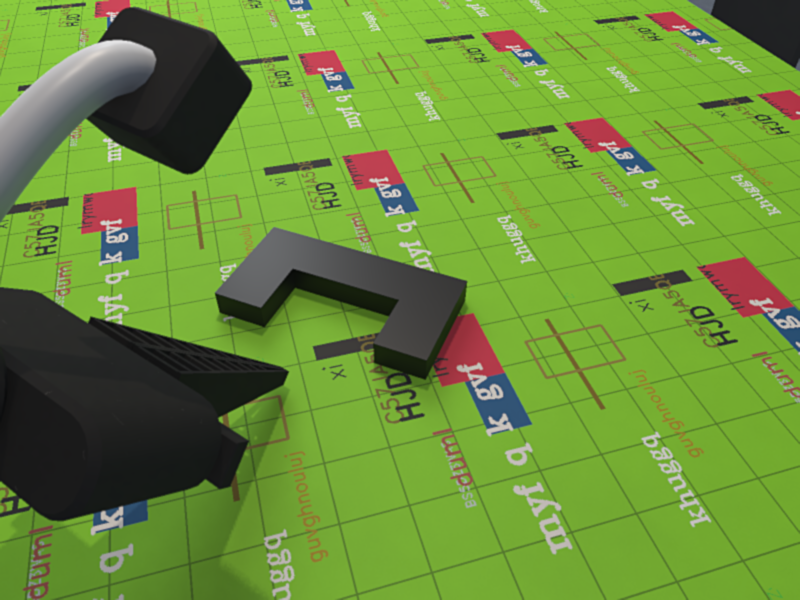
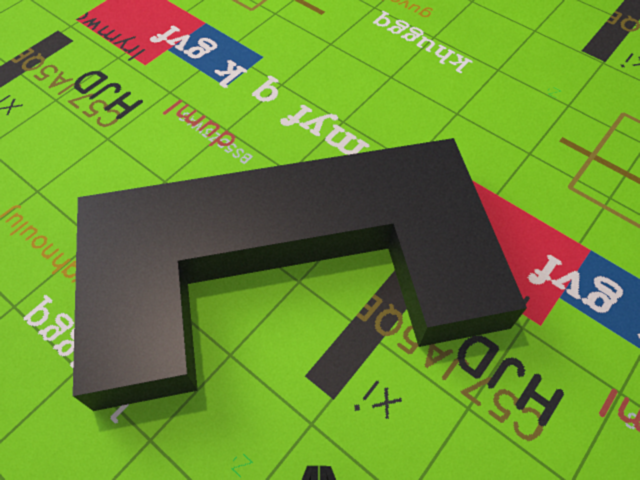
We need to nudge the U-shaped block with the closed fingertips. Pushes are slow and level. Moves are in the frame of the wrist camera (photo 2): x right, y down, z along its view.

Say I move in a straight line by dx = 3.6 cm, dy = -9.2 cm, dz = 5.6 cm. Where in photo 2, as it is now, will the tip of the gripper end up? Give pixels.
(425, 137)

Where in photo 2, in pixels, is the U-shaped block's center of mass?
(287, 245)

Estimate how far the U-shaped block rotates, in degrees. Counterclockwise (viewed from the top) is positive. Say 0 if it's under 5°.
33

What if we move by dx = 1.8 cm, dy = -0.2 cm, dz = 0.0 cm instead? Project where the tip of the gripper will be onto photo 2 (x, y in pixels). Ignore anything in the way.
(392, 468)
